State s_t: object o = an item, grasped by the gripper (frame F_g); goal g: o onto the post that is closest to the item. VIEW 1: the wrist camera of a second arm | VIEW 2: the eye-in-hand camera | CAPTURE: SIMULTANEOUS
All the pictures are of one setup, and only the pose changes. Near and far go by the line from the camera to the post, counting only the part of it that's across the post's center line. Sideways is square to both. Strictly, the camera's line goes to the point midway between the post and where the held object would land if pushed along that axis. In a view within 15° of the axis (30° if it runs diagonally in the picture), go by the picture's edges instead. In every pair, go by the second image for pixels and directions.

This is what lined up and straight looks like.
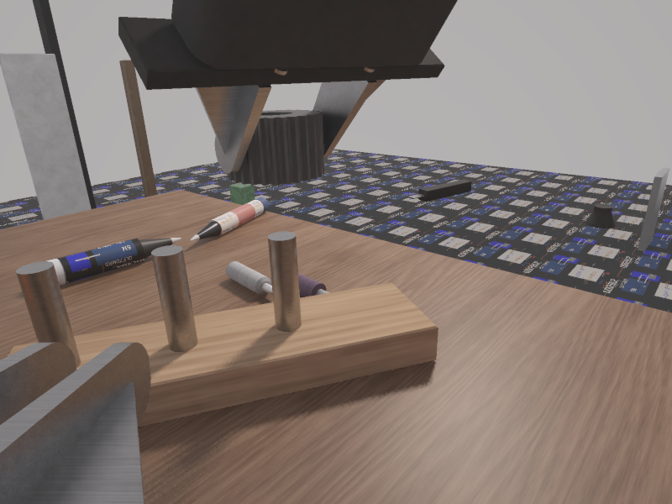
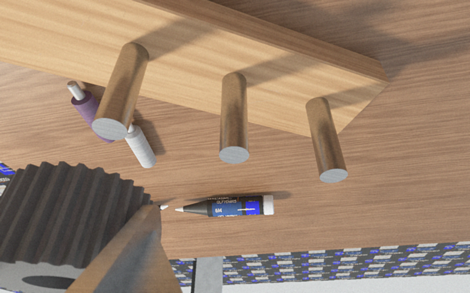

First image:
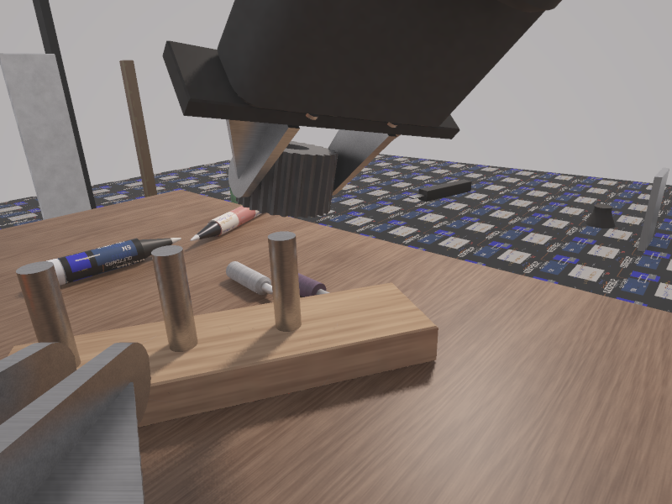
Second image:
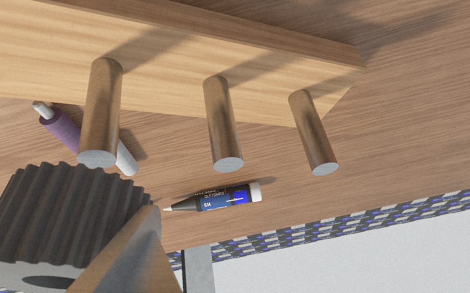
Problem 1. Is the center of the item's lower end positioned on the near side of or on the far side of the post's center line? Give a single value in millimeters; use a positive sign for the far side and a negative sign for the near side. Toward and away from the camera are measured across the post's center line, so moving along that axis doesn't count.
-1.7
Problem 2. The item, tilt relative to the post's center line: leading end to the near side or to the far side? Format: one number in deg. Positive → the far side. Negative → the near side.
0

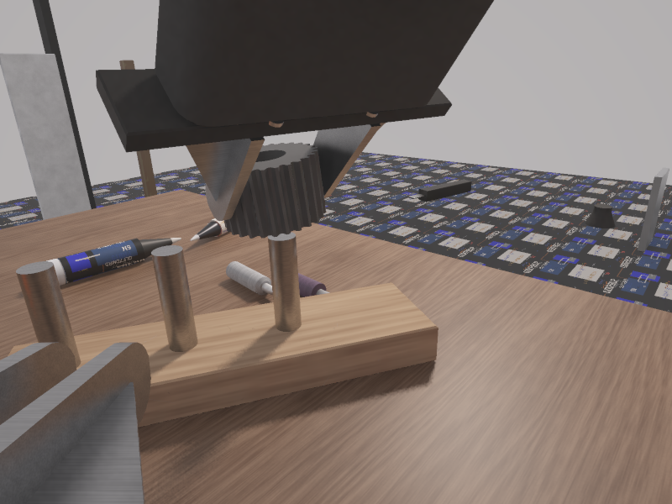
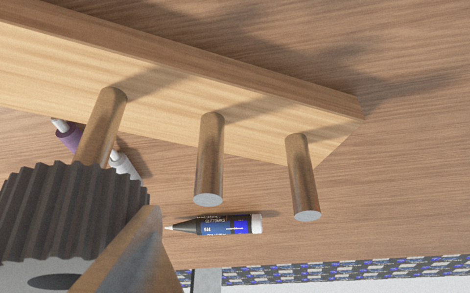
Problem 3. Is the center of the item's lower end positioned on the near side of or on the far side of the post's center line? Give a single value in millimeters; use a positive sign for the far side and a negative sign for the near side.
-16.0
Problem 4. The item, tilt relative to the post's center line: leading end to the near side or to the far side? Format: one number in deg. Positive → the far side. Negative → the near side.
+4

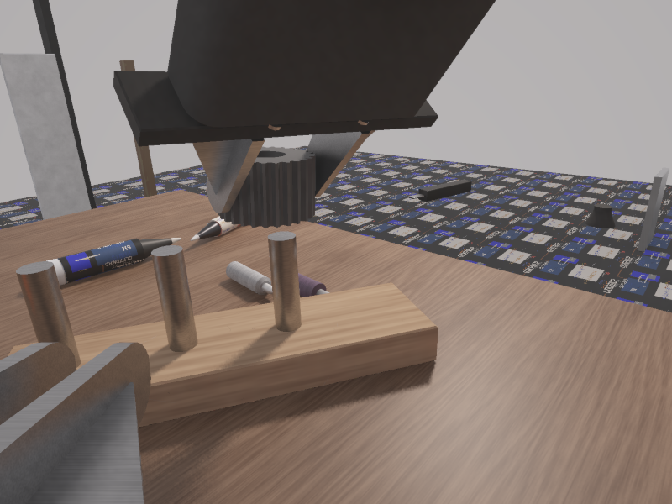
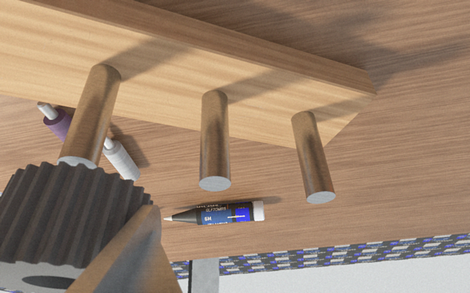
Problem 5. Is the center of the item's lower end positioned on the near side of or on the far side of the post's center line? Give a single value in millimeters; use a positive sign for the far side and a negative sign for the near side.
-4.3
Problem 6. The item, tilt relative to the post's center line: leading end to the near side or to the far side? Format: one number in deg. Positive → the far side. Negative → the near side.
0

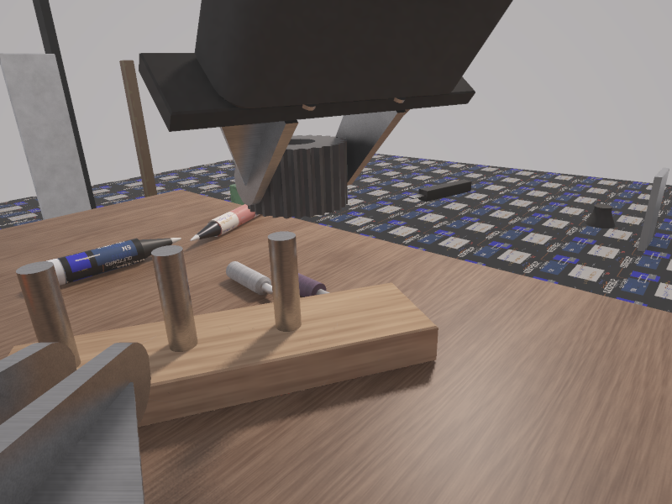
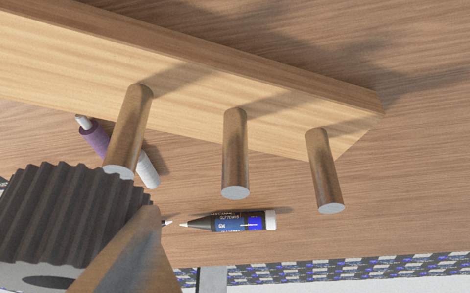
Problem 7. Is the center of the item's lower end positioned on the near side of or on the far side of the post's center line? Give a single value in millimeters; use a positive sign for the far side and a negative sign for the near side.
-12.7
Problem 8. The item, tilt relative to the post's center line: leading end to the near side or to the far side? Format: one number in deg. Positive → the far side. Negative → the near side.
0

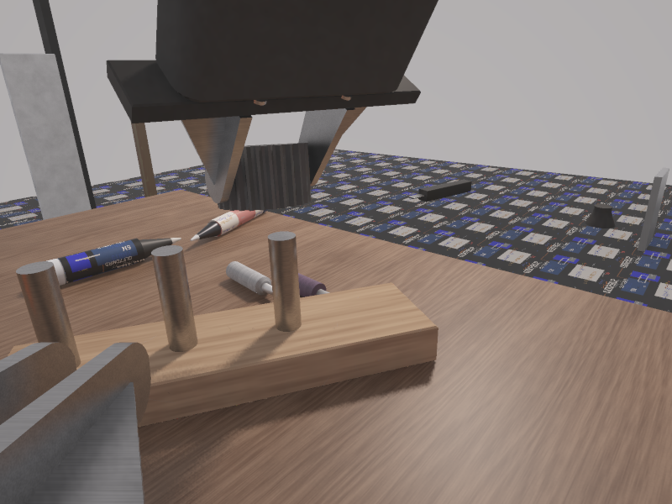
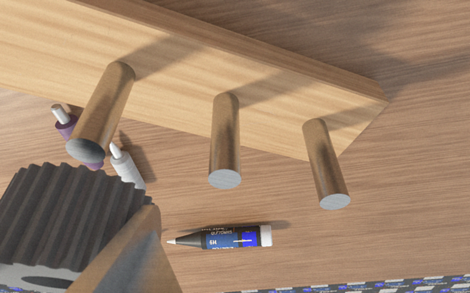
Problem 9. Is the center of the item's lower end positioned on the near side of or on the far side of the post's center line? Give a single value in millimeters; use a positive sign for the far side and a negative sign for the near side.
+2.1
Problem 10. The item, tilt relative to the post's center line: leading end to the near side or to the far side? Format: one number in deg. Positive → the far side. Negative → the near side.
-7
